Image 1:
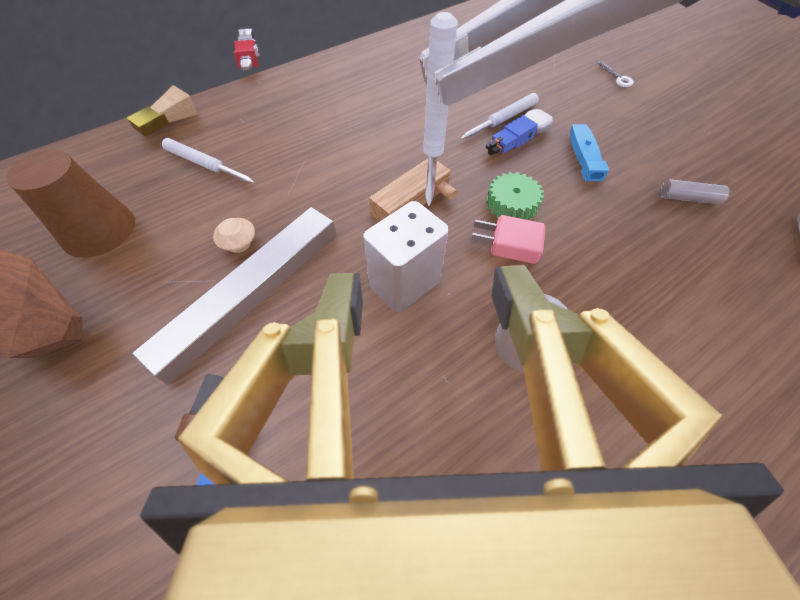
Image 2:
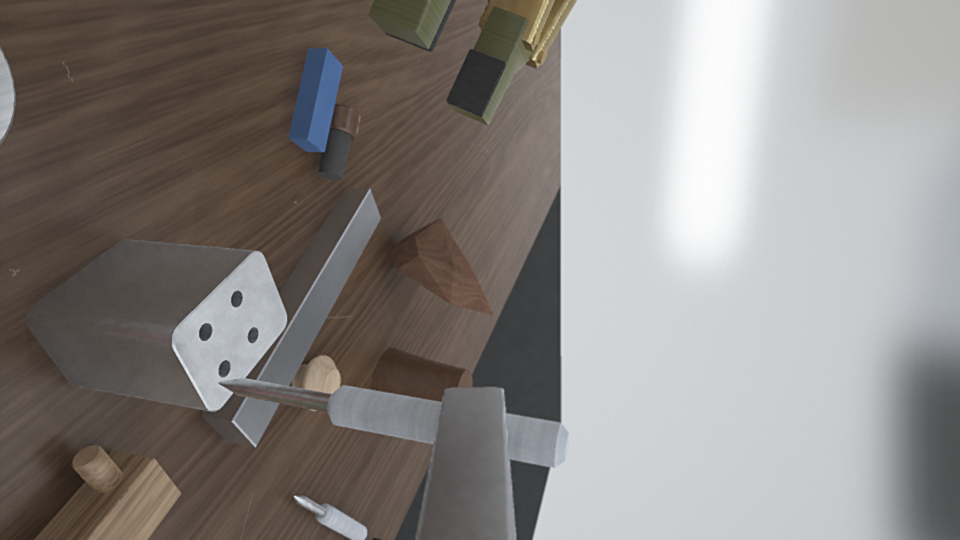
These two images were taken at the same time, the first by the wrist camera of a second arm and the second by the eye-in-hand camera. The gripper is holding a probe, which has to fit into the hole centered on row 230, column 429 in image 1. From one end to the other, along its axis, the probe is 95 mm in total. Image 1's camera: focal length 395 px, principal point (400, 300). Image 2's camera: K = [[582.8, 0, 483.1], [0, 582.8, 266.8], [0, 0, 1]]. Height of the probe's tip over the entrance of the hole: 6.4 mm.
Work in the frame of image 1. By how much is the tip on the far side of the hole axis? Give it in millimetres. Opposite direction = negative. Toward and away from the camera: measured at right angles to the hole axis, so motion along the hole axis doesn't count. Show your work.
Image 1: tip at (428, 205), hole at (429, 230)
Image 2: tip at (219, 382), hole at (205, 332)
Let g be the gap along the axis, d the offset away from image 1's camera, and s the offset to the right in image 1
s ≈ -1.8 mm
In image 1 it looks 14.0 mm out along the axis: 0.66 g + 0.75 d = 14.0
In image 2 it looks 13.0 mm across the axis (down is positive): 1.0 d - 0.01 s = 13.0
Solving: g = 6.5 mm, d = 13.0 mm
Answer: 13.0

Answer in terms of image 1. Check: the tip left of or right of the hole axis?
Left

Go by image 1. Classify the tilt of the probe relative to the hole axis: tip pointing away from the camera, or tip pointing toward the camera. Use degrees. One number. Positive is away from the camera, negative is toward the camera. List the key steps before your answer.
If it were straight, the probe would be seen about 45° from end-on
It's seen about 46° from end-on
Its rear end leans 46 - 45 = 1° away from the camera, so its tip points toward the camera
Answer: -1

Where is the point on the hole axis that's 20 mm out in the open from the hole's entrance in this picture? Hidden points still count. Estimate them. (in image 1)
(432, 204)

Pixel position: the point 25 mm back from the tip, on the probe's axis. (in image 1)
(431, 170)

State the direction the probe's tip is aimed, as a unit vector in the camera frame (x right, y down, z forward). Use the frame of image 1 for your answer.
[0.00, 0.53, 0.85]

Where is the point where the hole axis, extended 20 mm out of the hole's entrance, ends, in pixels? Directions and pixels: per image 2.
(267, 340)

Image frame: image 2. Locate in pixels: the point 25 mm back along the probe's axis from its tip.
(298, 397)

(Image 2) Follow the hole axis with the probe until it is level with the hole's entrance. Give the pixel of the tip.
(199, 379)

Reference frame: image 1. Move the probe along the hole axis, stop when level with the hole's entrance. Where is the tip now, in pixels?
(428, 213)
